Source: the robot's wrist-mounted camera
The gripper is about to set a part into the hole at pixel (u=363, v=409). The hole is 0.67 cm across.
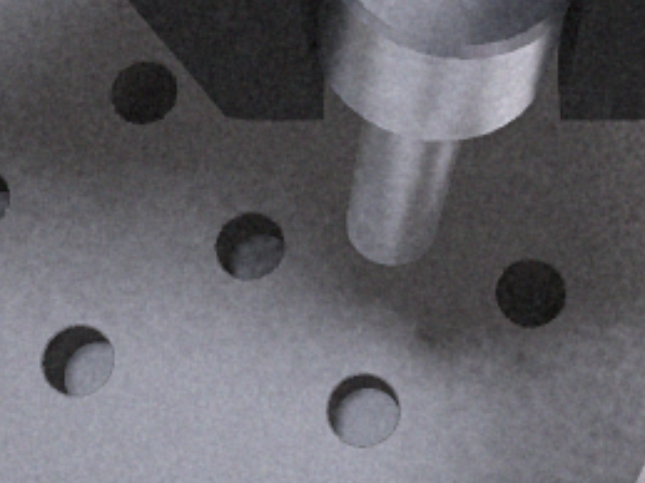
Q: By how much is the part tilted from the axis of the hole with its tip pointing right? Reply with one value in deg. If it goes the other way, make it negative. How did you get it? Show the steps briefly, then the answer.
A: Tip at (391, 224)
20 mm back along its center line: (425, 72)
If it were straight, that would be at (379, 133)
The difference has a component of 45.0 px right
At about 16.93 px/mm, that's 45.0 / 16.93 = 2.7 mm
Its back end leans asin(2.7 / 20) = 8° that way, so its tip points left
=> -8
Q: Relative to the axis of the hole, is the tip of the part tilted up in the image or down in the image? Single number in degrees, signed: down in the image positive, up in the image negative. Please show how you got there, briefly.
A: Tip at (391, 224)
20 mm back along its center line: (425, 72)
If it were straight, that would be at (379, 133)
The difference has a component of 64.3 px up in the image
At about 15.9 px/mm, that's 64.3 / 15.9 = 4.0 mm
Its back end leans asin(4.0 / 20) = 12° that way, so its tip points down in the image
=> 12
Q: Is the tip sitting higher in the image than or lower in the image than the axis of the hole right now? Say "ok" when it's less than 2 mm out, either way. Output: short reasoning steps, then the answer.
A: Tip at (391, 224), hole at (363, 409)
Gap along the axis ≈ 35.9 mm
Pushed straight in, it lands at (403, 324)
Its miss has a component of 84.9 px up in the image
Scale that way ≈ 10.4 px/mm
Offset = 84.9 / 10.4 = 8.2 mm
=> higher
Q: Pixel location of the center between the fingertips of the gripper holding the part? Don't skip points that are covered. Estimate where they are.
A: (441, 94)
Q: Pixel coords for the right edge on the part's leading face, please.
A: (435, 227)
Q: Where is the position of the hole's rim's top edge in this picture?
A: (363, 374)
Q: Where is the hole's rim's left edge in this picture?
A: (327, 409)
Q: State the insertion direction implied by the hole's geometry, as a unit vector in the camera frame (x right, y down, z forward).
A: [0.00, 0.28, 0.96]
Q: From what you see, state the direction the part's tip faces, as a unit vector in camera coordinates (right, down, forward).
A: [-0.13, 0.47, 0.87]
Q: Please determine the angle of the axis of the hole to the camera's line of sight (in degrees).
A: 9°
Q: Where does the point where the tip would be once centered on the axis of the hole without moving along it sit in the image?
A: (336, 336)
